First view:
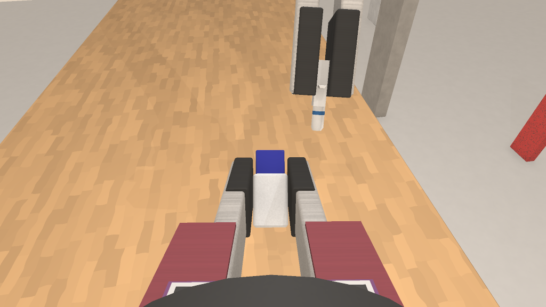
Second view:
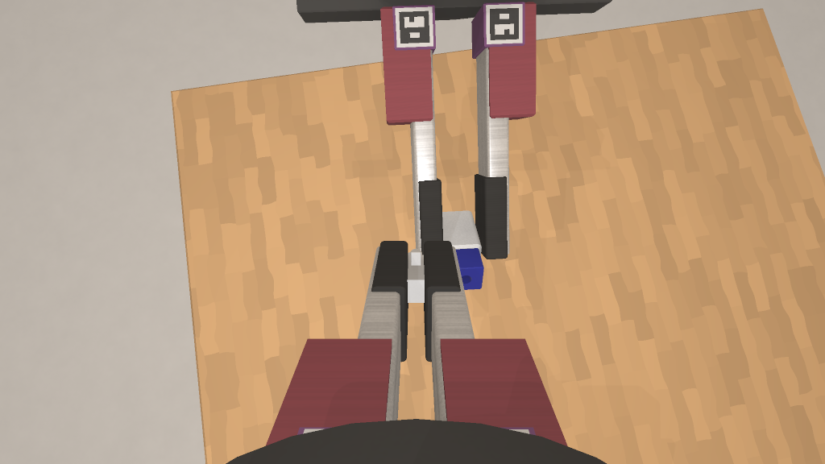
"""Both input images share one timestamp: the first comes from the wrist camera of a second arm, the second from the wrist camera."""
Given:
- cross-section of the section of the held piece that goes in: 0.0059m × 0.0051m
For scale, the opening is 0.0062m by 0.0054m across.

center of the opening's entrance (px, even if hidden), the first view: [270, 151]
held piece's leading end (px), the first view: [316, 130]
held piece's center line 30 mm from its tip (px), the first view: [321, 68]
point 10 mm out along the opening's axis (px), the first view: [269, 134]
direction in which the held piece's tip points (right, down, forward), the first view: [-0.06, 0.98, 0.19]
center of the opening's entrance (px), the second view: [465, 279]
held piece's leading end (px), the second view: [415, 253]
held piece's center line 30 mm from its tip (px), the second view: [416, 287]
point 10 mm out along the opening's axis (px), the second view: [469, 295]
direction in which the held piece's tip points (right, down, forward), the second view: [0.01, -0.35, 0.94]
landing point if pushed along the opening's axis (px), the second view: [414, 241]
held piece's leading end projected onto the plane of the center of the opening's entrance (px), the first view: [316, 144]
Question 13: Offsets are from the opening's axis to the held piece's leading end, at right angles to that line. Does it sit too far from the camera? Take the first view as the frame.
No.
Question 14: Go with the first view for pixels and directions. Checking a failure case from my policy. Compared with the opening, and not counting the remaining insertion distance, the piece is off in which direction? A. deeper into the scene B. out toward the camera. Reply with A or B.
B
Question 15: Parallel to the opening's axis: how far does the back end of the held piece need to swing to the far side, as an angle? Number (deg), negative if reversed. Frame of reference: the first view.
+18.7
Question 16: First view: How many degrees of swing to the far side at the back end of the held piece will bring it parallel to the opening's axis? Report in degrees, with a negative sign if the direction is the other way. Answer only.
+18.7
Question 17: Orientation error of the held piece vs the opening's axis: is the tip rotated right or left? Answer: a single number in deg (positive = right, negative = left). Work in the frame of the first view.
-5.2
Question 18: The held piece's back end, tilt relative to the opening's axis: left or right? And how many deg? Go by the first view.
right, 5.2 deg
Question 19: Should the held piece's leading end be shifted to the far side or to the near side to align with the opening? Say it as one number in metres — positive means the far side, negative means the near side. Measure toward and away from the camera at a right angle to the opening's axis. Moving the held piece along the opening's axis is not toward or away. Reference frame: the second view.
+0.0275
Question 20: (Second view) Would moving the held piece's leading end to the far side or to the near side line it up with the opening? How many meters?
far side, 0.0275 m
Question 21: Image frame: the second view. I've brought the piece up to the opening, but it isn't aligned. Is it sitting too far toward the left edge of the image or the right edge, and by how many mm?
The left edge, 19.0 mm
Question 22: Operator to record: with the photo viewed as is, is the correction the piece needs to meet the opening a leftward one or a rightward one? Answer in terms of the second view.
Rightward
